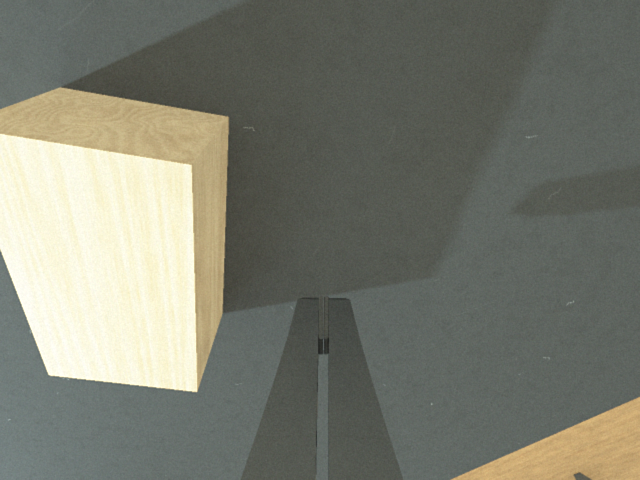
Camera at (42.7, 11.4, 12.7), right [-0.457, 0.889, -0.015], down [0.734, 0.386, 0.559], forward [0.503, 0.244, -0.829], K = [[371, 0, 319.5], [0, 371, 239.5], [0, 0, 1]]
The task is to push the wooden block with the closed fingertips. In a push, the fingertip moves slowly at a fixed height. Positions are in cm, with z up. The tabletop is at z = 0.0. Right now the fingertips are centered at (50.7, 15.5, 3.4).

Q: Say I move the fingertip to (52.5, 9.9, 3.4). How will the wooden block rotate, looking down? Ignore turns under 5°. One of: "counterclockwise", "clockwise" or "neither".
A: neither

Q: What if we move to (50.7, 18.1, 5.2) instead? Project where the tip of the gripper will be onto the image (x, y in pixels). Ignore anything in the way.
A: (394, 370)

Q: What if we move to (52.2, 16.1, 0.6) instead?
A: (321, 287)

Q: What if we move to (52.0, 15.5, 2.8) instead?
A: (307, 316)

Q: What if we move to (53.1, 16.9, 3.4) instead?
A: (328, 357)
